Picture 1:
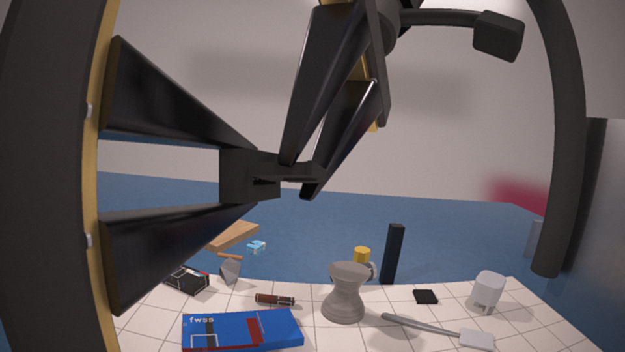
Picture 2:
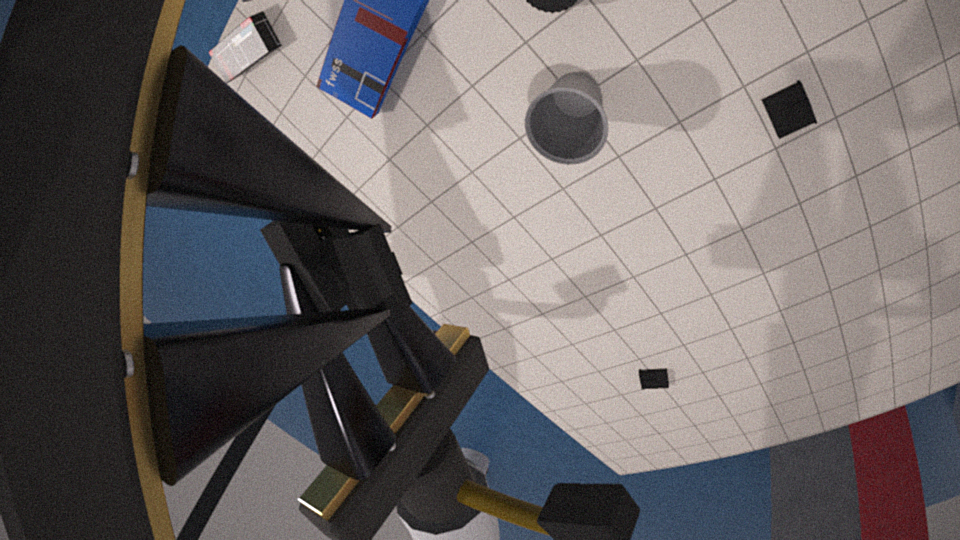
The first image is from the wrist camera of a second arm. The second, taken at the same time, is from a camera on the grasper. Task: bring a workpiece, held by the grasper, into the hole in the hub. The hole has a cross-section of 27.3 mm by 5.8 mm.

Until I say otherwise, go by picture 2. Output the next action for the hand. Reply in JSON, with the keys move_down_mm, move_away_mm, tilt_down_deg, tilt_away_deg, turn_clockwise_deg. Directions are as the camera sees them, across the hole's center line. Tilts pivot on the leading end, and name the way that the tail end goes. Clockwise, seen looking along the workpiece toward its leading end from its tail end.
{"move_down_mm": -6.8, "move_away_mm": -0.3, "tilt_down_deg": 1, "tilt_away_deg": 0, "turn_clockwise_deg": -7}
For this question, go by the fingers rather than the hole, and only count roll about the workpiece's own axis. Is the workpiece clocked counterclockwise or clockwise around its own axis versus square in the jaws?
counterclockwise
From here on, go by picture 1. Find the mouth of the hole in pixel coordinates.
[265, 178]
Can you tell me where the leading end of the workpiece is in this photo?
[260, 172]
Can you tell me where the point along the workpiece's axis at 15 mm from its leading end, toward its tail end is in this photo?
[290, 172]
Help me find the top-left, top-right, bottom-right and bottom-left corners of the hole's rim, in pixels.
[253, 172], [275, 173], [275, 184], [253, 185]
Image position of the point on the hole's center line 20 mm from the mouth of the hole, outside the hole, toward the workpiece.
[304, 179]
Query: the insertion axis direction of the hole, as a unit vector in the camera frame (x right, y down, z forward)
[-0.97, 0.00, 0.26]
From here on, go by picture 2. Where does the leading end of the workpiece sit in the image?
[338, 273]
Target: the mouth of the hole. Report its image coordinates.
[335, 255]
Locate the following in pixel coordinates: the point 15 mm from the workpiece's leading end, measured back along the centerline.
[364, 271]
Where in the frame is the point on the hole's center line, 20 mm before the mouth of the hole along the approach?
[370, 250]
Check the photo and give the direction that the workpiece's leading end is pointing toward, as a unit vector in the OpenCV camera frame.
[-0.80, 0.06, 0.59]
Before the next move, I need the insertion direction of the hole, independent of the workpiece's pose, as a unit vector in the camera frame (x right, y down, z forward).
[-0.81, 0.05, 0.59]
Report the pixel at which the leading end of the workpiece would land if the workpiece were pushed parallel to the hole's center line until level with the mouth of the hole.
[338, 273]
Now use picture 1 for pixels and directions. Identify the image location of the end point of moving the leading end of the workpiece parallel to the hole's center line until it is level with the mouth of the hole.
[260, 172]
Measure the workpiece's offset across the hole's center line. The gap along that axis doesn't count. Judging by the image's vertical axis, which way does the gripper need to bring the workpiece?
Down
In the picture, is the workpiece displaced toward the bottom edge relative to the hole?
No
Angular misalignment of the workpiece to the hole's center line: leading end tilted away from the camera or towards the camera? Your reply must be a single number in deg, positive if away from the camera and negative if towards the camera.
-1
